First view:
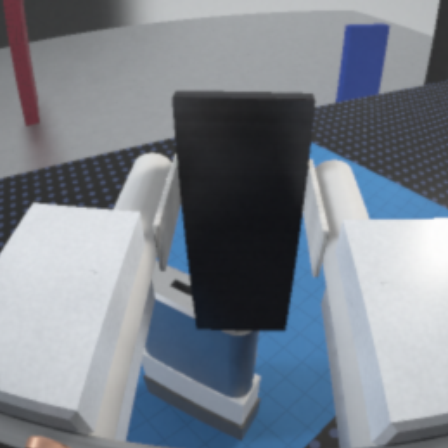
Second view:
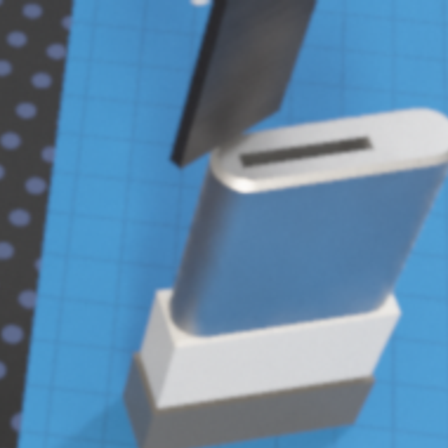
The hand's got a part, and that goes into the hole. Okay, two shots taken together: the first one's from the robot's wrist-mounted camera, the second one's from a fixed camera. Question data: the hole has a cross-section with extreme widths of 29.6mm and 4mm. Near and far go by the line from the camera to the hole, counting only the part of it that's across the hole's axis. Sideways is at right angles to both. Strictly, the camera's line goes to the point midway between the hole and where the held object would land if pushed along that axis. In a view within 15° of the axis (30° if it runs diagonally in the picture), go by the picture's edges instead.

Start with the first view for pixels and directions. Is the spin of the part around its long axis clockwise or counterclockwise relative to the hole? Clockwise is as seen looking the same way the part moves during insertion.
Counterclockwise

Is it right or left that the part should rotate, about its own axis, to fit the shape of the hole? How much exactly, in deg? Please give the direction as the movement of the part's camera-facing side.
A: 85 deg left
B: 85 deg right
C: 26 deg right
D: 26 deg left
D

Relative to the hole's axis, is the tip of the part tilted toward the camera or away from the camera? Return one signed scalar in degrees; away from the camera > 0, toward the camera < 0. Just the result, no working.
0

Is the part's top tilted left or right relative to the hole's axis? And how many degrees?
1 deg left

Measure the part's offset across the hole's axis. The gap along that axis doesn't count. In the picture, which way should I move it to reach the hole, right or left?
left

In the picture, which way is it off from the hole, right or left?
right

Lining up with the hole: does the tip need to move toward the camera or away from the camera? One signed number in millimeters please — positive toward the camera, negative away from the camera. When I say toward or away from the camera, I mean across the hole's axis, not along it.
-13.7

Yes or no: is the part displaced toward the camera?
Yes
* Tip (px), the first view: (241, 326)
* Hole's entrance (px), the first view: (206, 298)
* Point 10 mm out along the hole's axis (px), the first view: (205, 280)
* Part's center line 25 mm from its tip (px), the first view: (241, 278)
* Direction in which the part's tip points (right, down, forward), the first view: [-0.01, 0.86, 0.50]
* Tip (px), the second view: (224, 135)
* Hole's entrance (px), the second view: (306, 151)
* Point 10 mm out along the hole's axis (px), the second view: (317, 119)
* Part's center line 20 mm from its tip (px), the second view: (245, 68)
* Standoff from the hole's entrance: 1.8 mm
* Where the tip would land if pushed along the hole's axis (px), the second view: (222, 141)
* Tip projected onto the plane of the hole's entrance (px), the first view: (240, 329)
